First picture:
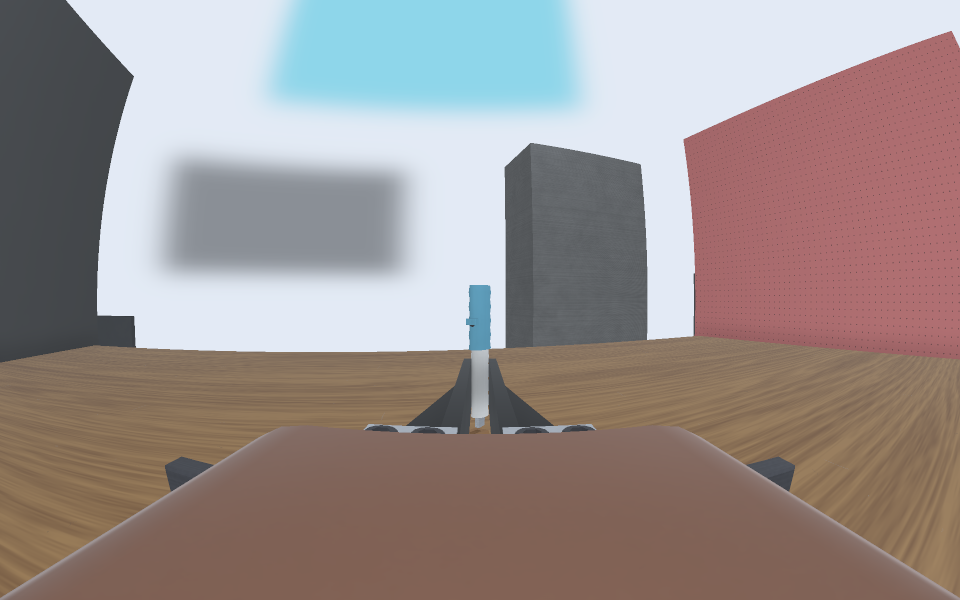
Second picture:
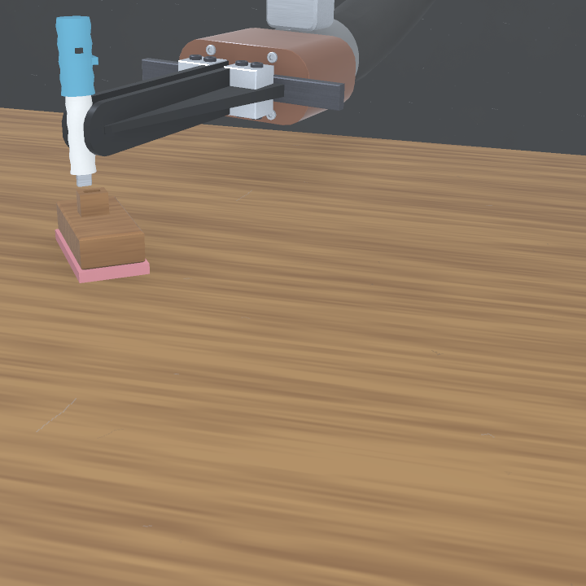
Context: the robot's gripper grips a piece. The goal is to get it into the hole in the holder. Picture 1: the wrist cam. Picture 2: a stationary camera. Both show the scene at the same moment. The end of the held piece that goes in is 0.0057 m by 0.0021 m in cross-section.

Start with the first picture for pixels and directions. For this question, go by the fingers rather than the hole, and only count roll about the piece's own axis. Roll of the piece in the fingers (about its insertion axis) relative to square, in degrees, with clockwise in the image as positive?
30.4°
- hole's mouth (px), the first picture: (474, 431)
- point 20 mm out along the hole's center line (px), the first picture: (474, 388)
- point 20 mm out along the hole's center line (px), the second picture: (88, 140)
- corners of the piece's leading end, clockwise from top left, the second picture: (76, 185), (90, 183), (92, 185), (78, 187)
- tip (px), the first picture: (479, 426)
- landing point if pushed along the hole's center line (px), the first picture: (479, 430)
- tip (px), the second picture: (84, 185)
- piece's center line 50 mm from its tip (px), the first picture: (479, 313)
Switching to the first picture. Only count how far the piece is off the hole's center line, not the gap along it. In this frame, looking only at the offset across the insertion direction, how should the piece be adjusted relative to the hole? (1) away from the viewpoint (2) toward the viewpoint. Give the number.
2
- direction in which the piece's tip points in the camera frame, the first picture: [0.00, 1.00, 0.00]
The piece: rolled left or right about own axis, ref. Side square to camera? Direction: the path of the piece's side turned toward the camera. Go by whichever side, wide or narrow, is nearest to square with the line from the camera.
left
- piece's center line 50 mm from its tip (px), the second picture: (75, 52)
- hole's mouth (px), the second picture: (92, 191)
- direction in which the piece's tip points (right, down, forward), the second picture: [-0.03, 0.91, 0.41]
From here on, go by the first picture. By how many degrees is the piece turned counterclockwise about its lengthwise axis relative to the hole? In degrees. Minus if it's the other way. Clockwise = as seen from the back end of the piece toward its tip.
8.1
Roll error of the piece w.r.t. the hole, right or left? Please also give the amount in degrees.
right, 8.1 degrees
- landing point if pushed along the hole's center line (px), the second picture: (84, 191)
